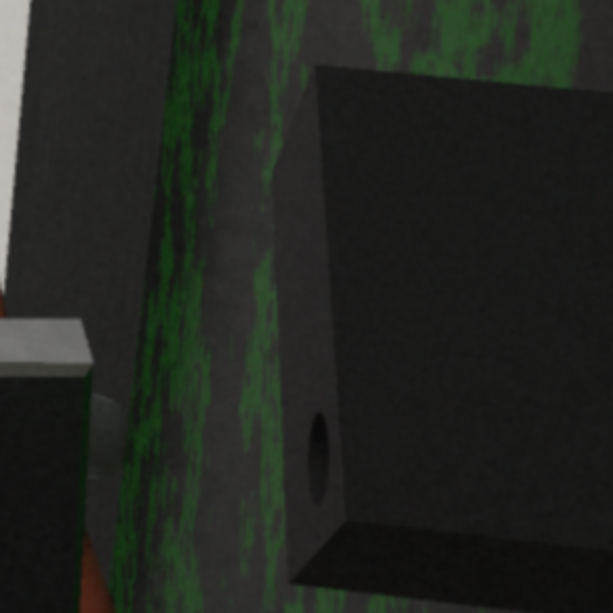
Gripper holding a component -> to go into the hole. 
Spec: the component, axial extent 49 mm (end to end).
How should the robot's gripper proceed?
Tilt the component's back end 8° down in the image and 5° farther from the camera, pivoting on its tip. Shift the component 1.2 mm up in the image and 1.2 mm closer to the camera. Then guide it straight in.
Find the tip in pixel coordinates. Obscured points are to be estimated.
(132, 446)
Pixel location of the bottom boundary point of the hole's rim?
(317, 506)
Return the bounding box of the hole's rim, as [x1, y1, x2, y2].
[307, 411, 329, 506]
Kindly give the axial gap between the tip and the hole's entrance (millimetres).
25.0 mm
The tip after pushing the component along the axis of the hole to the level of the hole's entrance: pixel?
(315, 467)
